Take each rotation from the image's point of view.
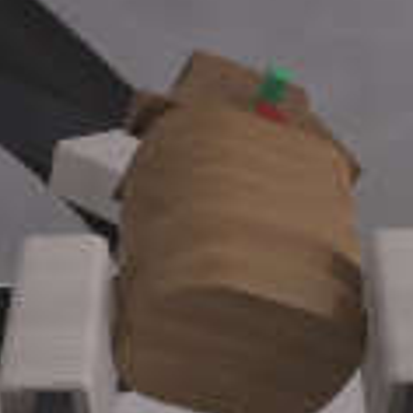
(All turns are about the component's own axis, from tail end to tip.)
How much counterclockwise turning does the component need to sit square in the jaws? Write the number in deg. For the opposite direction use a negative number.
26
